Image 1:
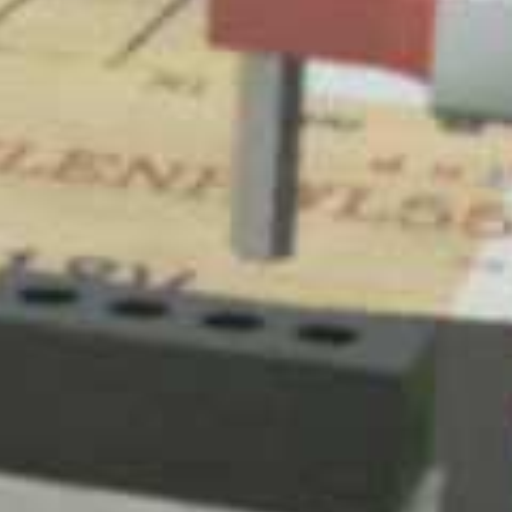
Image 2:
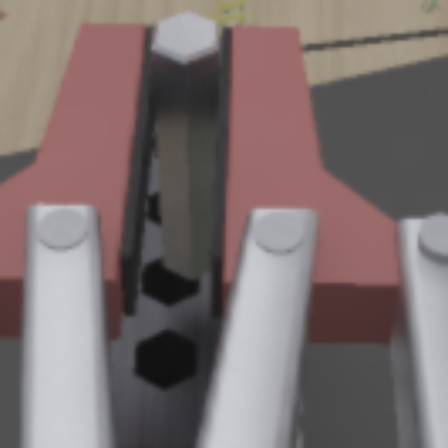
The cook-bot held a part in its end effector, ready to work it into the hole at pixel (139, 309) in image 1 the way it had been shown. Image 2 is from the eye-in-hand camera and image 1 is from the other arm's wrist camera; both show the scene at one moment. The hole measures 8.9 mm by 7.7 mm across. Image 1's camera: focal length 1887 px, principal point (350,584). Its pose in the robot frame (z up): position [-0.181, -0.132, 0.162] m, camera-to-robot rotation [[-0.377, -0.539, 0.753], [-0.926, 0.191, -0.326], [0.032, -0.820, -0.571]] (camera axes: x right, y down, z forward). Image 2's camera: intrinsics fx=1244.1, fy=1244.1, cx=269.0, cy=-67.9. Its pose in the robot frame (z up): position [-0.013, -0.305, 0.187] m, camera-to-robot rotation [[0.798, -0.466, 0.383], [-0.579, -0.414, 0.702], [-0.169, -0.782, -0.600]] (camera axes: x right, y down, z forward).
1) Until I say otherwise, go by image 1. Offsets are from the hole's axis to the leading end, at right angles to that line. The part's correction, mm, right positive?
-14.7 mm
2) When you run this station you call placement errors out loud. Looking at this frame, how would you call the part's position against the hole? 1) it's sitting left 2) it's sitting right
2
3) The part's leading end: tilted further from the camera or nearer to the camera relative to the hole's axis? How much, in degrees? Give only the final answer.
0 degrees
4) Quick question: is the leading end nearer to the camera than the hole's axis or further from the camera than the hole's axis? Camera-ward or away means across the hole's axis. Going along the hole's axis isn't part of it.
Nearer
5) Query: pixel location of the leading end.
(261,255)
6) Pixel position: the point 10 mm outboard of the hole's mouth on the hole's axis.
(142,229)
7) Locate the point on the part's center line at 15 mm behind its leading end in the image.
(267,132)
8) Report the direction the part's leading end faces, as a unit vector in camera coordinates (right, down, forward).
[-0.07, 0.91, 0.41]
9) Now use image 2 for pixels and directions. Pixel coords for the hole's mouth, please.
(175,207)
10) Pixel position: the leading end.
(193,255)
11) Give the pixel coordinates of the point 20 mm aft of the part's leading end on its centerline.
(189,146)
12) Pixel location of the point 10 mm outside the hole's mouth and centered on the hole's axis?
(173,159)
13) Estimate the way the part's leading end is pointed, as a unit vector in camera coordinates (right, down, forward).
[-0.02, 0.79, 0.61]
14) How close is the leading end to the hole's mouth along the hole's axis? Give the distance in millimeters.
8.0 mm
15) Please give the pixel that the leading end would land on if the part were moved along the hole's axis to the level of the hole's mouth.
(194,294)
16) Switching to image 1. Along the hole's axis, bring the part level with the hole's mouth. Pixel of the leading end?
(257,317)
